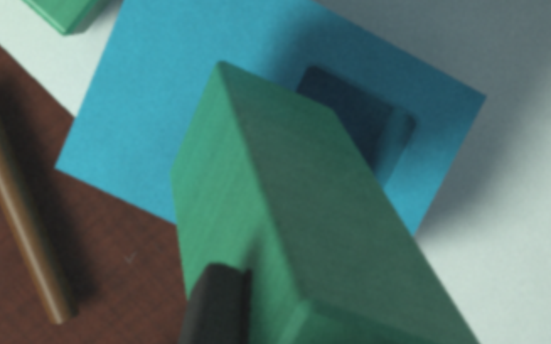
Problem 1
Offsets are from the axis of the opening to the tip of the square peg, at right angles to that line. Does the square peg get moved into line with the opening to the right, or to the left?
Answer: right
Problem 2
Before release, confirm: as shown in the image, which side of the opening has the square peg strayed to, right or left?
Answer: Left
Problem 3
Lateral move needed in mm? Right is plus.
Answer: 19 mm
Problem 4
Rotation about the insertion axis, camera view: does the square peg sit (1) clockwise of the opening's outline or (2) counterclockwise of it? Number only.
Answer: 2
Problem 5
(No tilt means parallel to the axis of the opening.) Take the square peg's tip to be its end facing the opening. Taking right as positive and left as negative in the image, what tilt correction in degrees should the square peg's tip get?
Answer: 6°
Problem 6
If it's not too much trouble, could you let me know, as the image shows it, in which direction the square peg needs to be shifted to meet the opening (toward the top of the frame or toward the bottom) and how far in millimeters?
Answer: Toward the bottom of the frame, 3 mm
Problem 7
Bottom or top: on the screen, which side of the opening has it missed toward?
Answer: top
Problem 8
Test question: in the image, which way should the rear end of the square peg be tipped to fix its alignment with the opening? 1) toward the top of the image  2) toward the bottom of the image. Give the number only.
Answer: 1
